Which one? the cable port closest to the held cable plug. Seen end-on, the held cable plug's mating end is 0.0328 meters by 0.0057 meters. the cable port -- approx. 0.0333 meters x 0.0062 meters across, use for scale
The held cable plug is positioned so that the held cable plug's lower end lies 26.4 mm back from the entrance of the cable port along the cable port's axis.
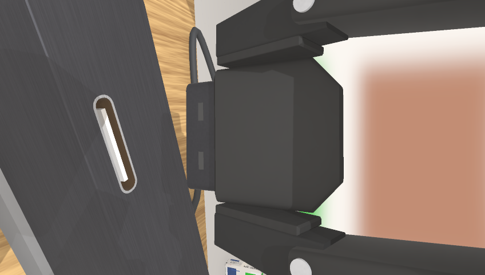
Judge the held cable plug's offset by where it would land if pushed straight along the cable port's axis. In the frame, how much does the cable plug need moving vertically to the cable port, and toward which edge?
3.8 mm, toward the bottom edge
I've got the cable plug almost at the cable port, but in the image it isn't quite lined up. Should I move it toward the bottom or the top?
bottom
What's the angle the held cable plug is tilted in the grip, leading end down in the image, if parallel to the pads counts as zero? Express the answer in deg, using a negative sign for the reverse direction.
1
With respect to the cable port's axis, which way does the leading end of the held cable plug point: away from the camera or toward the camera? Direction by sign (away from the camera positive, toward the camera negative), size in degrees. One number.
5
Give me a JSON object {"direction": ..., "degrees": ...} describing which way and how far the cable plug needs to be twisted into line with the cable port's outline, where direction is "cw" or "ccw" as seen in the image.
{"direction": "ccw", "degrees": 22}
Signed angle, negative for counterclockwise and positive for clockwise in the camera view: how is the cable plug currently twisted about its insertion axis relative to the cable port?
22°
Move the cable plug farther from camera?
No
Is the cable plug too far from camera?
Yes
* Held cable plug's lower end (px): [191, 136]
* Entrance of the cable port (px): [117, 146]
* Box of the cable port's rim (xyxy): [93, 95, 136, 193]
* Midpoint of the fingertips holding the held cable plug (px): [229, 135]
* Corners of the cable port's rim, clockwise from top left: [93, 101], [108, 95], [136, 184], [124, 193]
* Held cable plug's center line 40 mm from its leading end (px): [321, 135]
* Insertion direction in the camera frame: [-0.92, -0.01, 0.38]
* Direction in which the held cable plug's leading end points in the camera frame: [-0.89, 0.00, 0.46]
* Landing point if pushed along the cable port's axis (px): [126, 135]
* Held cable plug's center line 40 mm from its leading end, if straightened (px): [323, 137]
